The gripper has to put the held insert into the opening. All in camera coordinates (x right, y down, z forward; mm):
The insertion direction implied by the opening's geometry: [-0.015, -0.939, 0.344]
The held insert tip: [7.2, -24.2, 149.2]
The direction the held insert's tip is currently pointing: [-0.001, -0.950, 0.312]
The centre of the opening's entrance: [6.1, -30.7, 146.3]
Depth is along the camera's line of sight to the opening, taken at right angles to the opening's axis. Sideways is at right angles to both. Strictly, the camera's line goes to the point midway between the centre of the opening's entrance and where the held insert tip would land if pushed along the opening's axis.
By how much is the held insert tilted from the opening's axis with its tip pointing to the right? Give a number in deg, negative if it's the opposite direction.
1
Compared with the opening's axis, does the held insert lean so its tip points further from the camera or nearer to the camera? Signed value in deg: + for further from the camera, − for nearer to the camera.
-2
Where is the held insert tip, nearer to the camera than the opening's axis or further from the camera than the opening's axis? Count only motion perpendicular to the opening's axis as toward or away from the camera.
further
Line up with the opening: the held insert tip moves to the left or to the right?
left
